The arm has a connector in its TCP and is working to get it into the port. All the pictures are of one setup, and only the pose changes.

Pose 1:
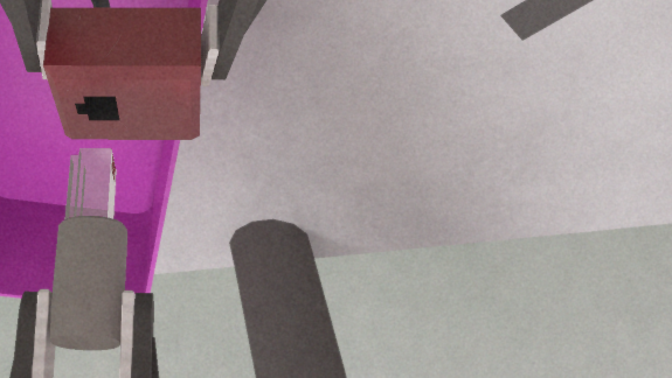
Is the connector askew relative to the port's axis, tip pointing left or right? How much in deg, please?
0 degrees
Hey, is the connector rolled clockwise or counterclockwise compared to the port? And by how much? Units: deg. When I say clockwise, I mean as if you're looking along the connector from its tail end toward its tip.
0 degrees
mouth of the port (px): [102, 108]
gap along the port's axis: 11.8 mm

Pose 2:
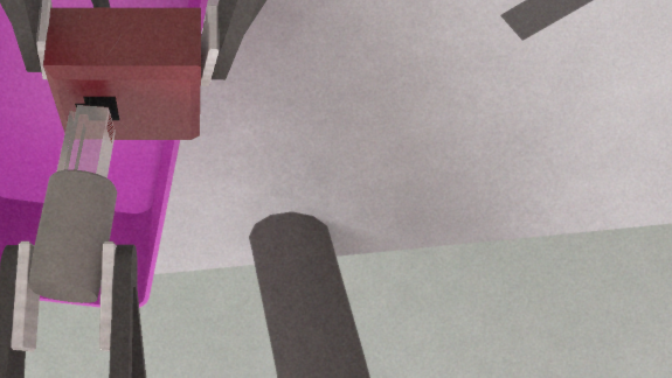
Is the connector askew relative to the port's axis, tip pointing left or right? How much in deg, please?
6 degrees right
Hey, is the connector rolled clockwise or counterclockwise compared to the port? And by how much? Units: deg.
2 degrees counterclockwise
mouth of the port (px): [102, 108]
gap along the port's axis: 3.4 mm

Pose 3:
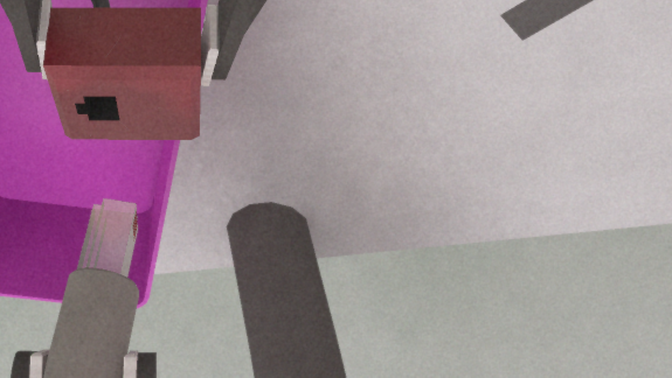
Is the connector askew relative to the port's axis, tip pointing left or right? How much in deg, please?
9 degrees right
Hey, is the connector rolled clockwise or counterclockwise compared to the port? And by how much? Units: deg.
1 degree clockwise
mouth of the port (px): [102, 108]
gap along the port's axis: 23.6 mm

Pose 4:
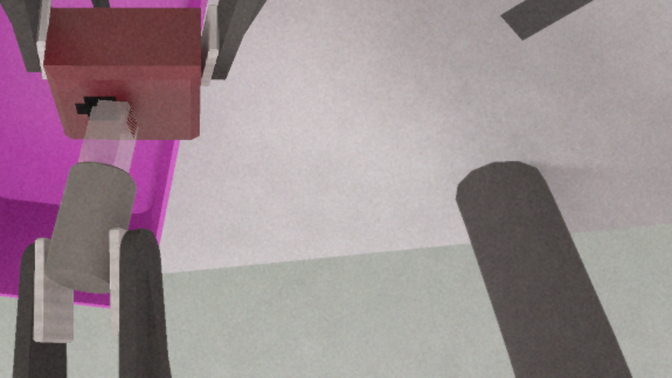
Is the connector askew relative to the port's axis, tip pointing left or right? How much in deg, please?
9 degrees right
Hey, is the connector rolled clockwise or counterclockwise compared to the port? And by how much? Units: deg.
8 degrees counterclockwise
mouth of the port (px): [102, 108]
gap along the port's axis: 1.0 mm

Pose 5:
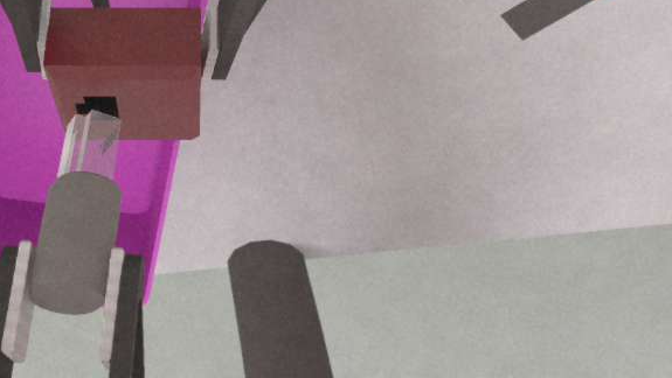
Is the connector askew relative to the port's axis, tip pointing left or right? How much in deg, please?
5 degrees right
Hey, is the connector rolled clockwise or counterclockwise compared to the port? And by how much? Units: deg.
27 degrees clockwise
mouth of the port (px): [102, 108]
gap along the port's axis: 6.8 mm

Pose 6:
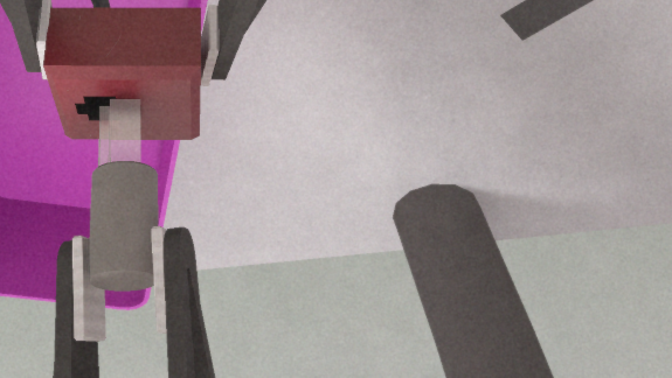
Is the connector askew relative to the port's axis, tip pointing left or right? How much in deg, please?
2 degrees left
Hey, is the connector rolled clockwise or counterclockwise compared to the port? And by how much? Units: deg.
3 degrees clockwise
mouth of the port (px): [102, 108]
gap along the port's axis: 0.3 mm

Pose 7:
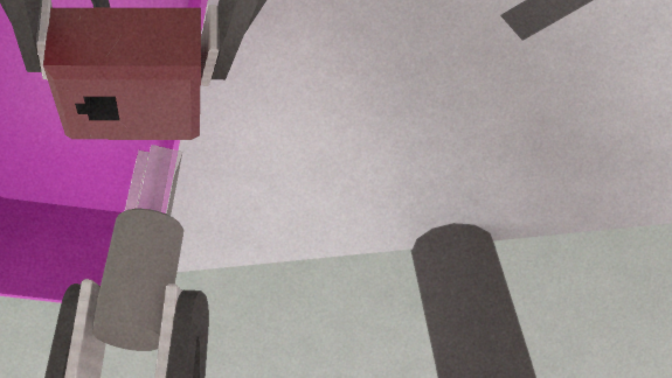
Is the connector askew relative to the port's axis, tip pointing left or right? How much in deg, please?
9 degrees right
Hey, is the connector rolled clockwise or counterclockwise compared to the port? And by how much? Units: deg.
10 degrees clockwise
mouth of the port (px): [102, 108]
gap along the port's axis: 12.2 mm

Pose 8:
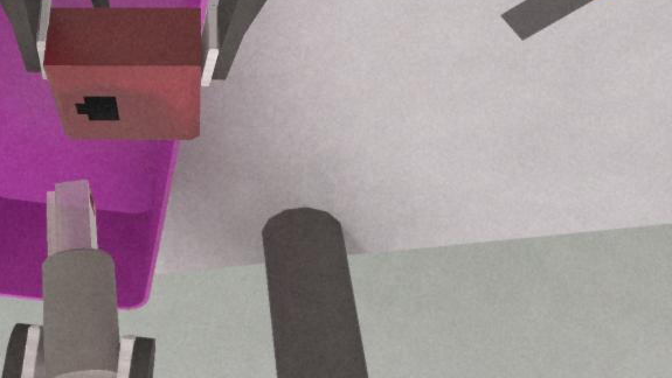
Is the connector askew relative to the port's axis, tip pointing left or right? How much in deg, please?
7 degrees left
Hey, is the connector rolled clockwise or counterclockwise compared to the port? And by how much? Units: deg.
1 degree counterclockwise
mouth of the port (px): [102, 108]
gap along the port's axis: 19.5 mm
